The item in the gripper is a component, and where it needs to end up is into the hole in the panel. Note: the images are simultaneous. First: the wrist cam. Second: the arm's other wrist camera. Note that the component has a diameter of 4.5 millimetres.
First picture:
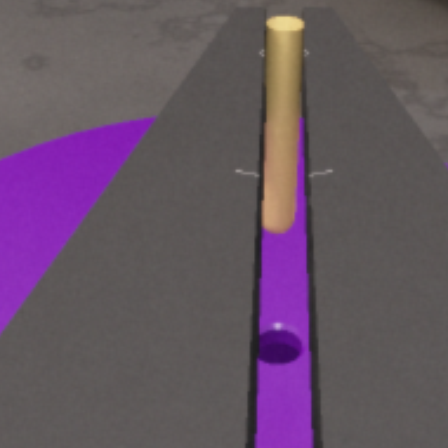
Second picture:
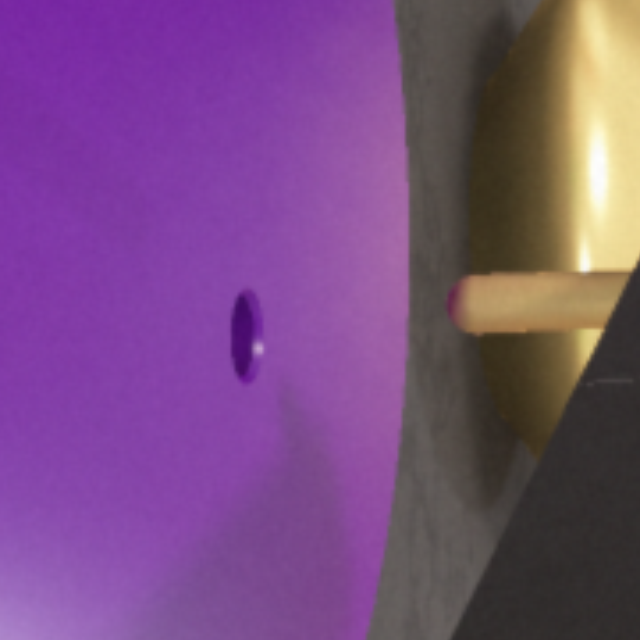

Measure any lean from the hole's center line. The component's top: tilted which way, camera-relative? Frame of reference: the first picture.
Away from the camera.
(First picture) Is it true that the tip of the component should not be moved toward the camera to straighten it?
Yes
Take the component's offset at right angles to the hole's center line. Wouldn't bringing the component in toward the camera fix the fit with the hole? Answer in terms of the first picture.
Yes
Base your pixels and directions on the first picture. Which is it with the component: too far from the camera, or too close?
Too far from the camera, 3.1 mm.
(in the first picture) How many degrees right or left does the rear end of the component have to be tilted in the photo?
2° left.
